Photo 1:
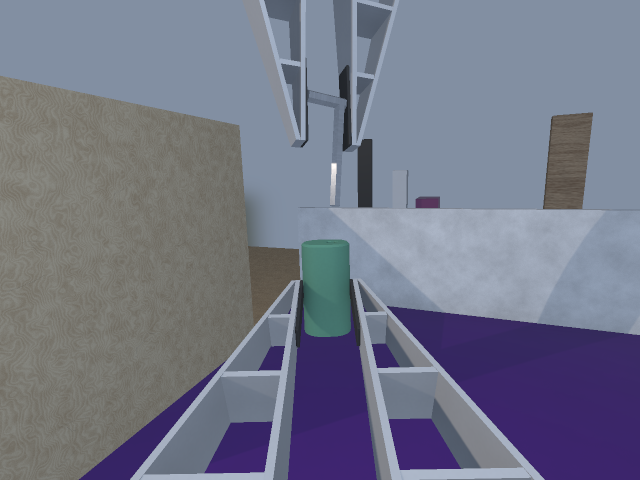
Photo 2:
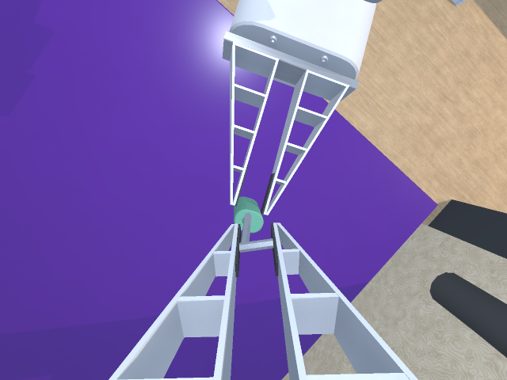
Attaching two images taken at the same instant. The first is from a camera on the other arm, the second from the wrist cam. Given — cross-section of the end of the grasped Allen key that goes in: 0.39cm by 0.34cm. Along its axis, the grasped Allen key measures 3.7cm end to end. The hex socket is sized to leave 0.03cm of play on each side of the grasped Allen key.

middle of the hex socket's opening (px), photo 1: [331, 241]
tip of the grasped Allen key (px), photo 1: [334, 206]
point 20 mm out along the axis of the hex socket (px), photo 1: [329, 187]
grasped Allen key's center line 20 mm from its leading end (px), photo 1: [337, 147]
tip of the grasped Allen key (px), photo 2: [248, 215]
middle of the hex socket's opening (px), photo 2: [245, 220]
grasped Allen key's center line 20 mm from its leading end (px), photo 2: [246, 231]
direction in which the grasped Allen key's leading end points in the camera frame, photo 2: [0.03, -0.28, 0.96]
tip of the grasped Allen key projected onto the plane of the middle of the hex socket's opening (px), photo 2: [246, 208]
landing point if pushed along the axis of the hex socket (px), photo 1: [335, 245]
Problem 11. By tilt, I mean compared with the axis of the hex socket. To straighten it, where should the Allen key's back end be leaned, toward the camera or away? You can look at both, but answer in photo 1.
It should be leaned toward the camera.
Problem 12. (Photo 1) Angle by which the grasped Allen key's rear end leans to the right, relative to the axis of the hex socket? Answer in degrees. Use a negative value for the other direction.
4.1
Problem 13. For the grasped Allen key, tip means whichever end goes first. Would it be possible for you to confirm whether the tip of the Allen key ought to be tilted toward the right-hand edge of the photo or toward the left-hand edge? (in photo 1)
It ought to be tilted toward the right-hand edge.
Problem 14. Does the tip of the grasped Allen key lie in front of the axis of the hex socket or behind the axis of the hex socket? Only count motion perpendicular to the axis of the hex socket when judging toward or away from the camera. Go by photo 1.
in front
